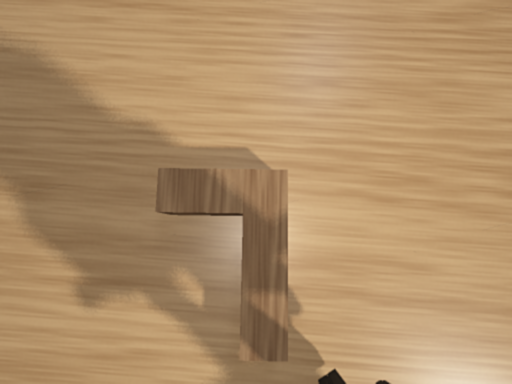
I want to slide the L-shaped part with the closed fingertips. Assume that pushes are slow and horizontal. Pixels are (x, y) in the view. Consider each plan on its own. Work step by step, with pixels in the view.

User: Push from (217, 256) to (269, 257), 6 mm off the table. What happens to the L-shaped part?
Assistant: Center of mass: (244, 236)
Looking along the push, its line passes 13 mm right of the center of mass.
Pushing on the right turns it counterclockwise.
Answer: It slides, and turns counterclockwise by about 20° (seen from above).

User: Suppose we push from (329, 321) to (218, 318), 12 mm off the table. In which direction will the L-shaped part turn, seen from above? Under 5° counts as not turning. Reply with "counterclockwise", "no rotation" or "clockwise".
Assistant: Center of mass: (244, 236)
Looking along the push, its line passes 50 mm left of the center of mass.
Pushing on the left turns it clockwise.
Answer: clockwise
